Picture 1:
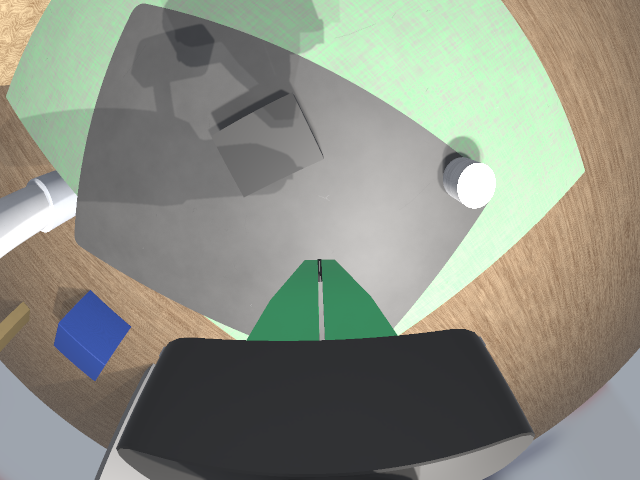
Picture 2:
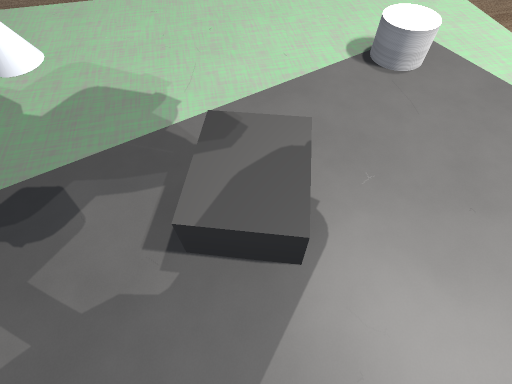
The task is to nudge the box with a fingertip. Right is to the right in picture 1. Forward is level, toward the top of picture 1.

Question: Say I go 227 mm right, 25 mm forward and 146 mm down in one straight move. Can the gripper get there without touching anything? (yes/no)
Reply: no
